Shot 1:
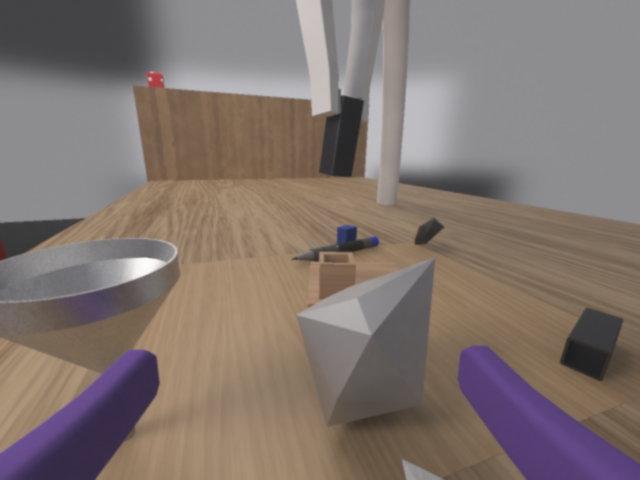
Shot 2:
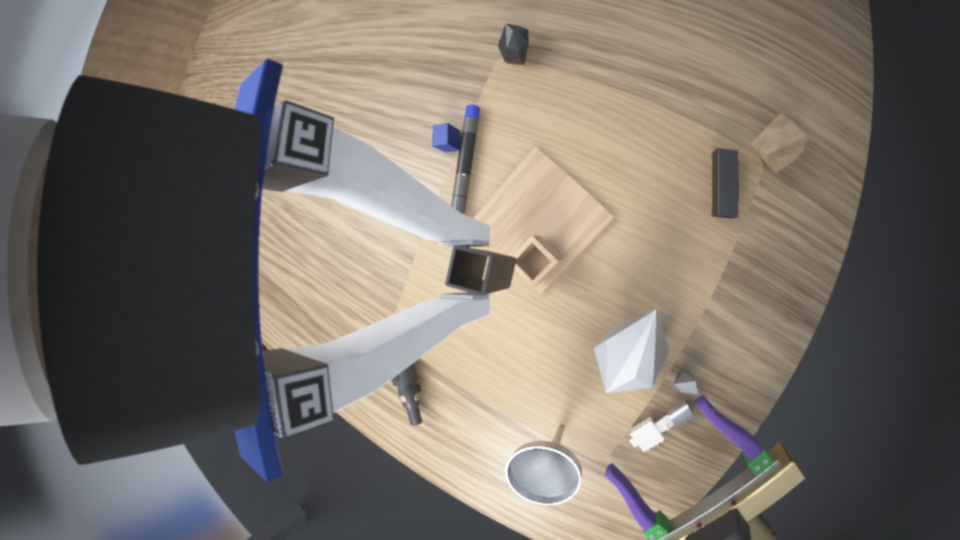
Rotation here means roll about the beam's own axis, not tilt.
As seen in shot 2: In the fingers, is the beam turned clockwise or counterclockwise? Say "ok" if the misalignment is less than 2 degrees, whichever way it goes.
clockwise

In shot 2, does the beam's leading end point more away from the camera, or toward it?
away

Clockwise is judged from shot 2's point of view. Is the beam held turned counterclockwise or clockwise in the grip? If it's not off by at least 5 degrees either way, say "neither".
clockwise

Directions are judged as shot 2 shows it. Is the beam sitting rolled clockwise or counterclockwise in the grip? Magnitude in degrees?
14 degrees clockwise
